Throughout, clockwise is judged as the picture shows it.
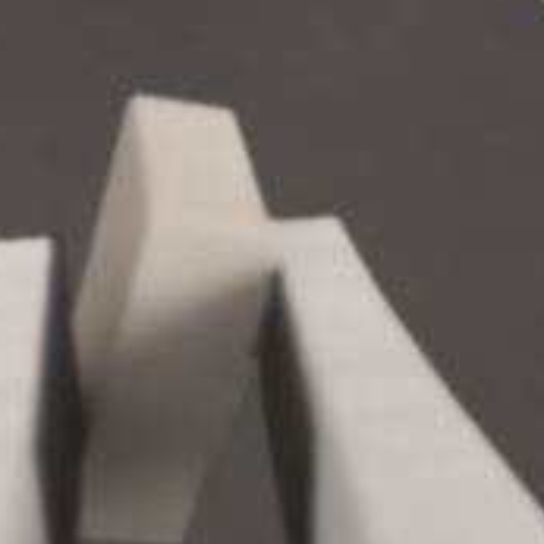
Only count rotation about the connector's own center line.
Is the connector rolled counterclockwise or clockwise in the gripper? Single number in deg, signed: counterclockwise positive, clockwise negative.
-16.8

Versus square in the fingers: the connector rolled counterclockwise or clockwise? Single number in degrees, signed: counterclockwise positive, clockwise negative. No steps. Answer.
-16.8
